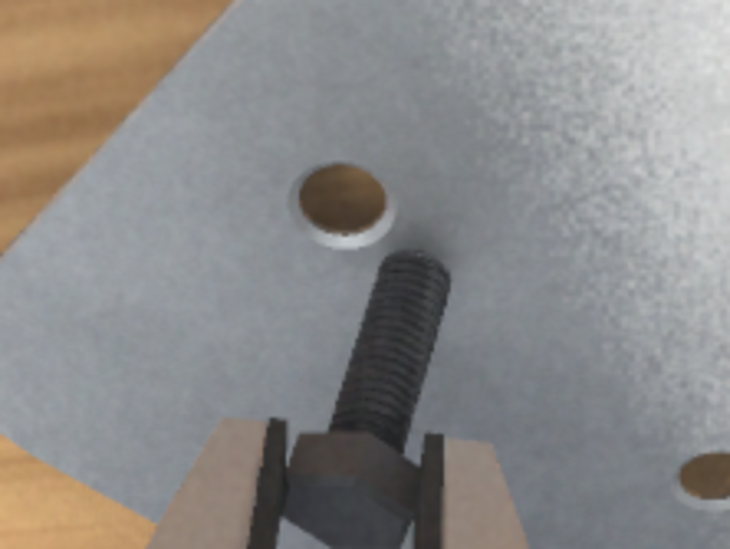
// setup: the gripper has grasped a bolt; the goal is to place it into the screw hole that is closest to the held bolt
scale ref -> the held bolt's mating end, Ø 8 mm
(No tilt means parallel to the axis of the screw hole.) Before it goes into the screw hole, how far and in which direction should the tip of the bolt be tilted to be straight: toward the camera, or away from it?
10° away from the camera

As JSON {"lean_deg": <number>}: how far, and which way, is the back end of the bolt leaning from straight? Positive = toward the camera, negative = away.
{"lean_deg": -10}

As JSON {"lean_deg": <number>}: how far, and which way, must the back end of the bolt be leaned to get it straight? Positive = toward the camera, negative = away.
{"lean_deg": 10}

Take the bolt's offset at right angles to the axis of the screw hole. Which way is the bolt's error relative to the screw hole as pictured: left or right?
Right

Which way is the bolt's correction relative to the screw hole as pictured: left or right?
Left

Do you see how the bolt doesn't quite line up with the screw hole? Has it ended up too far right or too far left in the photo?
It's ended up too far right.

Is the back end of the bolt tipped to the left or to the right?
left

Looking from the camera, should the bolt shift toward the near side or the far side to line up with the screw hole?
Near side

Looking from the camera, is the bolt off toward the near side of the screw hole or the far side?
Far side
